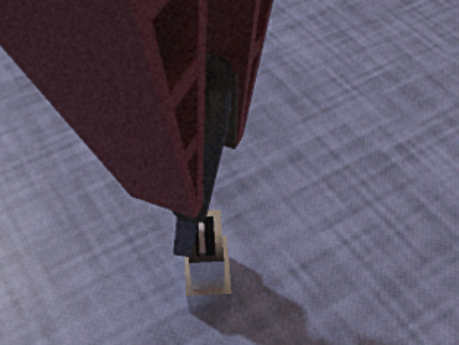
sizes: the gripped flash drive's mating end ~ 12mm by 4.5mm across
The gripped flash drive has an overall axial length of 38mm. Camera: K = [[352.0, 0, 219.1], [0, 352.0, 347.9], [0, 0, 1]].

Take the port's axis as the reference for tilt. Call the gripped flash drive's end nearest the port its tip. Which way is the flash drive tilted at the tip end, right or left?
Left

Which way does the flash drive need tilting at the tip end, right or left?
Right

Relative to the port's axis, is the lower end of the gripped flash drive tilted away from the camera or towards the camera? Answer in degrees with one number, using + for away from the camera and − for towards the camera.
-4

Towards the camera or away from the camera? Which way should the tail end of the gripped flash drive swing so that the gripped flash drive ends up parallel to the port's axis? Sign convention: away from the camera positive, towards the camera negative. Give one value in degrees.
-4

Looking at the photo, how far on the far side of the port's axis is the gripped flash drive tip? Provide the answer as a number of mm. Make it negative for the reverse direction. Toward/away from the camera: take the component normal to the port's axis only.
-1

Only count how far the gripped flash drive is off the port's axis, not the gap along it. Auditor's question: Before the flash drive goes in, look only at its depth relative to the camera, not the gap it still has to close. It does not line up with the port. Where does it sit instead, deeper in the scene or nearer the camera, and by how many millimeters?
Nearer the camera, 1 mm

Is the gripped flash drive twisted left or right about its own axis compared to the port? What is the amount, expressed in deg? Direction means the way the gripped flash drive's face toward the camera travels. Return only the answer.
Left, 5°

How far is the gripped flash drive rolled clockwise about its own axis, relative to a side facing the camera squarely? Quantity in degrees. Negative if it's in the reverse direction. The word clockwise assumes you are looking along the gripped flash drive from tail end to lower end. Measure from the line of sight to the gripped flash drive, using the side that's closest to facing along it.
-4

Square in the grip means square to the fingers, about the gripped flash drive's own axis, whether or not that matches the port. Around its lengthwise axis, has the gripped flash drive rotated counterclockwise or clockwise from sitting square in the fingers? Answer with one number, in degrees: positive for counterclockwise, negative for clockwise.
22

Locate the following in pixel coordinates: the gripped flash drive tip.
(183, 238)

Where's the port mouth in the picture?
(204, 235)

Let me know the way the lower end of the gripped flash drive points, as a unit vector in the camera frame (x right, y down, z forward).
[-0.21, 0.44, 0.87]

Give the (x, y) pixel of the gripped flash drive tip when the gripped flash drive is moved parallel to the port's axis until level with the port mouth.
(183, 241)
